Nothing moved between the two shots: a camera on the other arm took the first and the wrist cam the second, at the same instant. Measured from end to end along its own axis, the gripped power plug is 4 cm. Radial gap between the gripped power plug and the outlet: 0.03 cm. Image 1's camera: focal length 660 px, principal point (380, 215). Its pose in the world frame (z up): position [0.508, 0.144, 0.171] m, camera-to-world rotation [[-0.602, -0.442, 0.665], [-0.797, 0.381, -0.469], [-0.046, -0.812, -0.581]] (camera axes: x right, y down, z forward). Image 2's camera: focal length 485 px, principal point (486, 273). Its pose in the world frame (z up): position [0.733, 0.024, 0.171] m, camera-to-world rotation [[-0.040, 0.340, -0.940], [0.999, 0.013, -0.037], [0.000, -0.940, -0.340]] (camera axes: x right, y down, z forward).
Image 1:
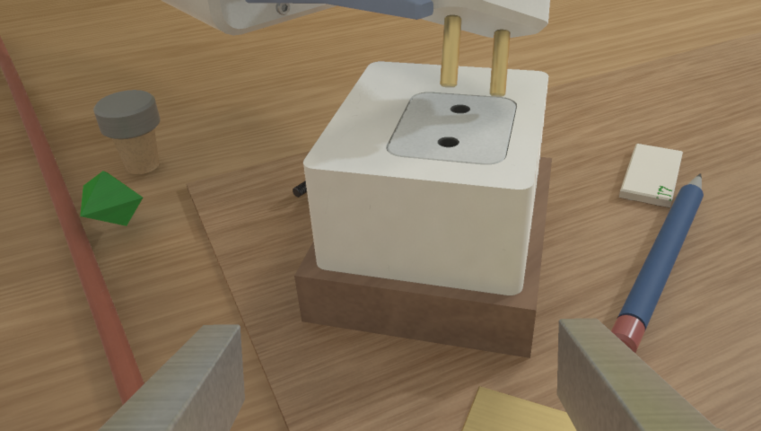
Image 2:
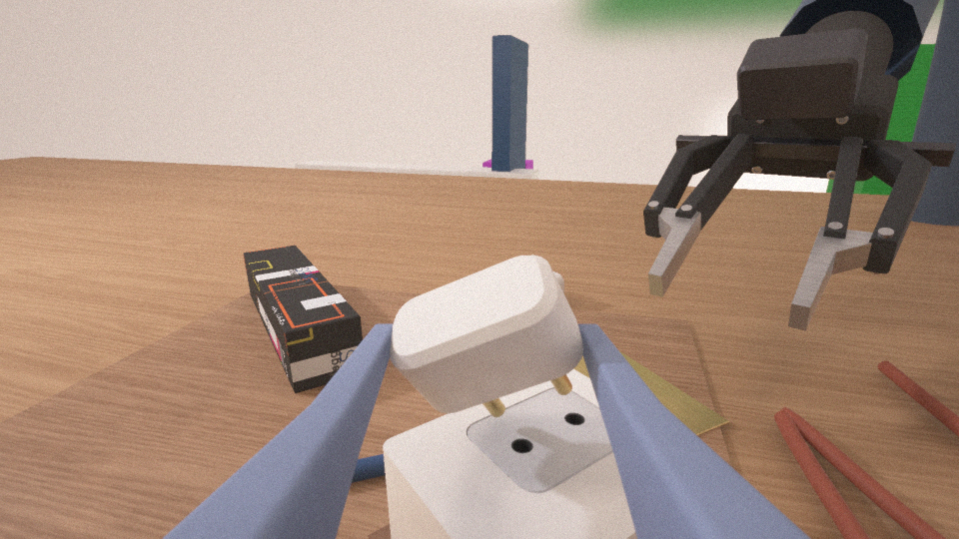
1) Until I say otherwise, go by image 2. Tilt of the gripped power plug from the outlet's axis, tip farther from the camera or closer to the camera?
farther
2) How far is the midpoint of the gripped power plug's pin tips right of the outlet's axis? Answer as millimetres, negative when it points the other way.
-5.2
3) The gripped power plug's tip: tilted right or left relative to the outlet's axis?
right
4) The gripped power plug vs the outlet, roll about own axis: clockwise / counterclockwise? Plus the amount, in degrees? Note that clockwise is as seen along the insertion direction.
36° clockwise
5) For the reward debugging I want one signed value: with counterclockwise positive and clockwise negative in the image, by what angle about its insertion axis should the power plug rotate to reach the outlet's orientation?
36°
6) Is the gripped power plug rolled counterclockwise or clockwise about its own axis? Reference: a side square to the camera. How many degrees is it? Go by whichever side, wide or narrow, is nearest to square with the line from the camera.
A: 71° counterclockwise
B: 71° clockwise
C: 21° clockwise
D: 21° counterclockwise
C
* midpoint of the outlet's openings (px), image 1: (454, 124)
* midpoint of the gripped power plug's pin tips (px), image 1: (473, 91)
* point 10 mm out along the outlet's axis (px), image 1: (455, 90)
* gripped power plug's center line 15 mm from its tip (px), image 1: (477, 33)
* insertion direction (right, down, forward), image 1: [0.05, 0.81, 0.58]
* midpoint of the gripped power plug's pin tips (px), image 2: (531, 400)
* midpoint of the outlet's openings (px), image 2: (549, 431)
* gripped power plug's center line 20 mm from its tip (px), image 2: (501, 357)
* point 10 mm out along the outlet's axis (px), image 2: (551, 400)
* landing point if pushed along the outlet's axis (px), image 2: (530, 427)
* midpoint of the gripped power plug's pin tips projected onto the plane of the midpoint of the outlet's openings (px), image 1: (472, 121)
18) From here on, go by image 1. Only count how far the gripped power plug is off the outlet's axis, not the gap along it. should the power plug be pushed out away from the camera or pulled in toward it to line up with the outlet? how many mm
pulled in toward the camera, 2.3 mm
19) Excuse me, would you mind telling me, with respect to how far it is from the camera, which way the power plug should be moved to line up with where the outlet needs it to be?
Nearer the camera
